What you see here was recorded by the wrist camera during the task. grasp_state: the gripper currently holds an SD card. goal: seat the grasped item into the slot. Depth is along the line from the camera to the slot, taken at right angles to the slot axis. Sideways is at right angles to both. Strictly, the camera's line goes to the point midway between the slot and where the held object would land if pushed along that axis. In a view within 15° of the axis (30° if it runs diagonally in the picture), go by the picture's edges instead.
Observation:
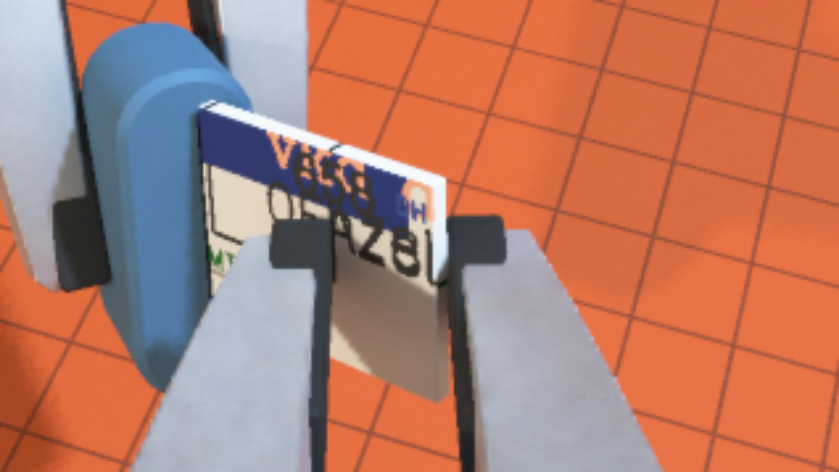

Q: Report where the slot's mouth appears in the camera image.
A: [217, 214]
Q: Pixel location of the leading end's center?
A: [212, 204]
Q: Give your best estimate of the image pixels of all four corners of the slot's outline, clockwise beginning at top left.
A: [196, 112], [225, 106], [238, 310], [210, 317]
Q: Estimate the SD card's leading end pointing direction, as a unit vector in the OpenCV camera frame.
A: [-0.76, -0.21, 0.61]
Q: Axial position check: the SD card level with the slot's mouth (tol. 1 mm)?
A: yes
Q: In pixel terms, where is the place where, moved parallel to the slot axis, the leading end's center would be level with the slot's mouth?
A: [210, 201]
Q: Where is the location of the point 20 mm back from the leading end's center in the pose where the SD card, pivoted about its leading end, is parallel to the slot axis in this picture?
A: [275, 288]
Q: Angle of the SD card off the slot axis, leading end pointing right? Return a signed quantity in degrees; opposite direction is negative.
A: -23
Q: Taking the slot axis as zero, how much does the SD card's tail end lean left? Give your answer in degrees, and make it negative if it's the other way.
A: -23
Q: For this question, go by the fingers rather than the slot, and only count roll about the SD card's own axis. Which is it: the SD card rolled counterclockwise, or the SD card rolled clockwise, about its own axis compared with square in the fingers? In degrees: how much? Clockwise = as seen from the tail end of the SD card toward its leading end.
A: 1° counterclockwise
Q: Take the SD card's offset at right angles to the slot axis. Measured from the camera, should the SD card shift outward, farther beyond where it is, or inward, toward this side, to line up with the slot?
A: Outward
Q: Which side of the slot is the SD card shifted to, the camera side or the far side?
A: The camera side, 1.9 mm.
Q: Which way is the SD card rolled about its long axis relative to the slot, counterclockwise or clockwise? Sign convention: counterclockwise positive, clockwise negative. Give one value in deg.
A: 0
